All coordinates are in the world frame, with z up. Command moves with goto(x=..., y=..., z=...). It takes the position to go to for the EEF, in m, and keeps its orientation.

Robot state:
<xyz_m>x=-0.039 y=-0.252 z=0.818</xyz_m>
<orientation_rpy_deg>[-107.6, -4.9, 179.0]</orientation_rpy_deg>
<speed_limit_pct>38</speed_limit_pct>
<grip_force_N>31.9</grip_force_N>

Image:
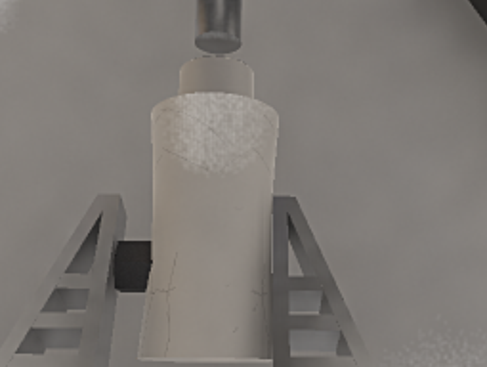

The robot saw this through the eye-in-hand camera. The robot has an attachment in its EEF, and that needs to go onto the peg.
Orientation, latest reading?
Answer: [-107.6, -4.9, 179.0]
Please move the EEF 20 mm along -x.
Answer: goto(x=-0.059, y=-0.252, z=0.818)
